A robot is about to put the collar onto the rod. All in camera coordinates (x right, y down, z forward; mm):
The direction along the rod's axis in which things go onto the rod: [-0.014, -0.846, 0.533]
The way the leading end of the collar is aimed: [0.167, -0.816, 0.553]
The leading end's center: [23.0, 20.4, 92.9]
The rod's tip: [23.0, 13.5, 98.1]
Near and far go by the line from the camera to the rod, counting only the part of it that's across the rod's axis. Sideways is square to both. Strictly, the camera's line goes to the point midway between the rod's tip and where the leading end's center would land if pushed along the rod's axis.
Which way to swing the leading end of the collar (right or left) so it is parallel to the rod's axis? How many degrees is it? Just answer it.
Left, 10°
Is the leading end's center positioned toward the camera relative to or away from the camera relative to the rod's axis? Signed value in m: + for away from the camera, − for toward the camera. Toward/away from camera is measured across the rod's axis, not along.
-0.0007
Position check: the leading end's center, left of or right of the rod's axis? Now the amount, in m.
0.0000 m
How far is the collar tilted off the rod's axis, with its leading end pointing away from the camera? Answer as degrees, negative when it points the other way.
5
